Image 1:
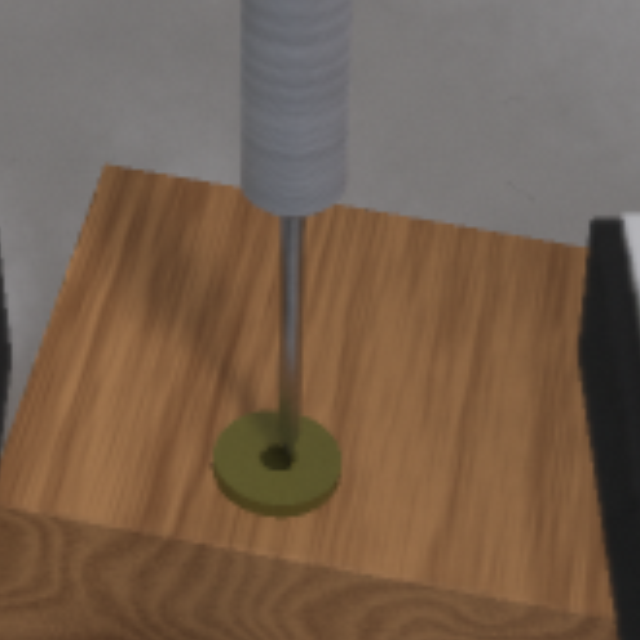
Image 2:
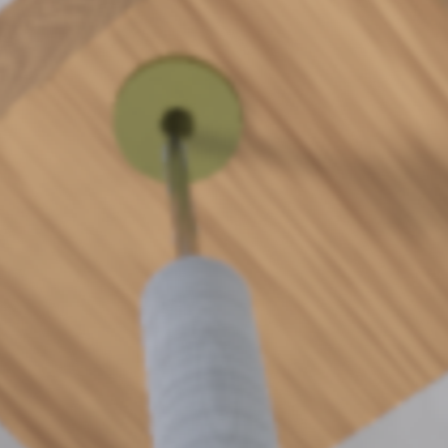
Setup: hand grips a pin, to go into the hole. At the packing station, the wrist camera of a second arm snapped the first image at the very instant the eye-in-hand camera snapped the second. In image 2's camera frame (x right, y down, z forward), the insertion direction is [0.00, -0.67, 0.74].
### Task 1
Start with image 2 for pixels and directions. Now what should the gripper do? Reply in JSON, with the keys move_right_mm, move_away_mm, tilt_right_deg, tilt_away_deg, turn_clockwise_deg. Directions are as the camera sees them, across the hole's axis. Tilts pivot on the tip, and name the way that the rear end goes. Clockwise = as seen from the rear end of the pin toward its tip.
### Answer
{"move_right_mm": 0.6, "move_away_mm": -1.1, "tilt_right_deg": -5, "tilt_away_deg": 1, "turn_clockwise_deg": 0}
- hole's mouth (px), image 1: [277, 456]
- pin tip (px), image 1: [288, 455]
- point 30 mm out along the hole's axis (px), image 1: [300, 262]
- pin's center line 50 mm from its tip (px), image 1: [294, 93]
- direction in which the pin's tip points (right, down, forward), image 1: [0.00, 0.73, 0.69]
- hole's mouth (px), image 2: [177, 124]
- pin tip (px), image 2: [171, 134]
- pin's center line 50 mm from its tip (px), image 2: [204, 366]
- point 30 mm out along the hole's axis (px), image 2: [171, 258]
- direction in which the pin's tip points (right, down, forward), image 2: [-0.08, -0.66, 0.75]
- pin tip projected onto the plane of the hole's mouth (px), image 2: [171, 133]
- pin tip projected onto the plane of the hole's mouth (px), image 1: [288, 456]
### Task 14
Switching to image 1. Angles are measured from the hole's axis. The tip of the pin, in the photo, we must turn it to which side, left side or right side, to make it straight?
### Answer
left
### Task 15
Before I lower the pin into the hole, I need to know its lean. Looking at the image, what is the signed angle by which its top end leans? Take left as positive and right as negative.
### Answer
4°
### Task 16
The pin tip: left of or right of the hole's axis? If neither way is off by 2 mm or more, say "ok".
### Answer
ok
